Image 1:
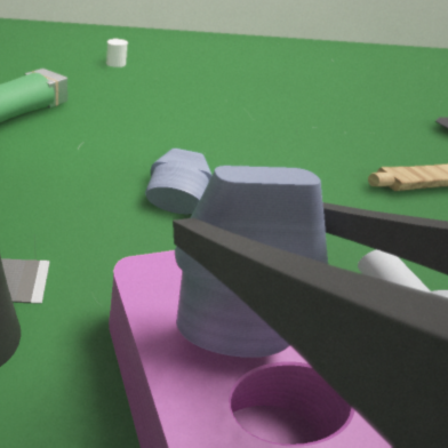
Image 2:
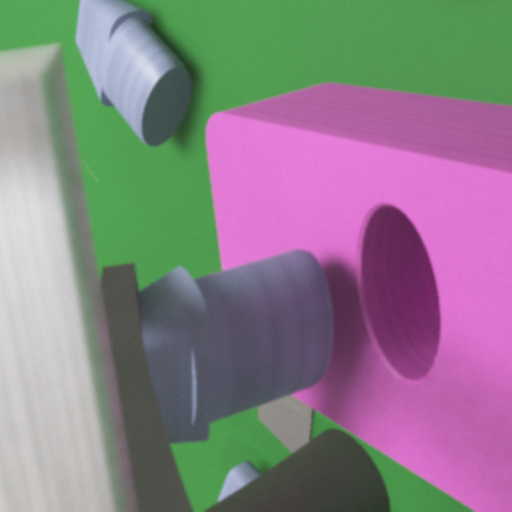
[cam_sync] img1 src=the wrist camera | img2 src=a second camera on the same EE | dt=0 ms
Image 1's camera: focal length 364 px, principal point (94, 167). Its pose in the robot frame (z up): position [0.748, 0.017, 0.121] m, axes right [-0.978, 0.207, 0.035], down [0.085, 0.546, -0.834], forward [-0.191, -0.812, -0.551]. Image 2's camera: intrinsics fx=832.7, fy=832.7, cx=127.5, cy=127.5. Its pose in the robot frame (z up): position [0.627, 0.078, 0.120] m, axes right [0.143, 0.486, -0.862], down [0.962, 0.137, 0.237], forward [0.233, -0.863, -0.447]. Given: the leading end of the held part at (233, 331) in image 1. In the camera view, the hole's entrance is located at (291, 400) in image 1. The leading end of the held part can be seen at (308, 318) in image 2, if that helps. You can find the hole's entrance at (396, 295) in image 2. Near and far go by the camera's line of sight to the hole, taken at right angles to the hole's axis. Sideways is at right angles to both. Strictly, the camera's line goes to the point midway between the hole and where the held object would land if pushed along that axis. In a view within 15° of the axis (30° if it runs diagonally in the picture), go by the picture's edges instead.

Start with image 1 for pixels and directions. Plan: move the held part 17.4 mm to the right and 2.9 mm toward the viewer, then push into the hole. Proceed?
No. Tilt the held part's tail end 8 degrees to the right and 5 degrees toward the viewer, pivoting on its tip. Roll it 17 degrees anticlockwise, as seen from its tail end. Then make that move, and guide it straight in.
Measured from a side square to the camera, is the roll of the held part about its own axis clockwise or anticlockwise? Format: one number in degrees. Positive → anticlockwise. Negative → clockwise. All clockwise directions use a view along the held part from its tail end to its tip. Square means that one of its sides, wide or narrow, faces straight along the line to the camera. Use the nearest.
+22
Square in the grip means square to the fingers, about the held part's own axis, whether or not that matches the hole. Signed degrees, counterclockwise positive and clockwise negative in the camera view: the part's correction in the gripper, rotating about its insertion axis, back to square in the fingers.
17°
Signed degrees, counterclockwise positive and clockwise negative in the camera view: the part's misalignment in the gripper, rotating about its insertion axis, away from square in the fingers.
-17°
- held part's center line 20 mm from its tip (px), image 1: (246, 270)
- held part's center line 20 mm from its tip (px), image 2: (206, 351)
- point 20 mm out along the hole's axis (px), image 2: (301, 338)
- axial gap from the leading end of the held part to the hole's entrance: 5.5 mm
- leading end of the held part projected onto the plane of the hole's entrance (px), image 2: (332, 307)
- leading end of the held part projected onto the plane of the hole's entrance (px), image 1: (228, 343)
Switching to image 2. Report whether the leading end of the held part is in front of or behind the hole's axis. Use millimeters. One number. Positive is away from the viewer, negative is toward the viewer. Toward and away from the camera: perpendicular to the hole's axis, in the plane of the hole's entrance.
+17.5
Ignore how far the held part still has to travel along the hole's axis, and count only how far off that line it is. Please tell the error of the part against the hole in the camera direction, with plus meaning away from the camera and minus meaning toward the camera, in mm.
+17.5 mm
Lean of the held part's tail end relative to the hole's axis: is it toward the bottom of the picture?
no
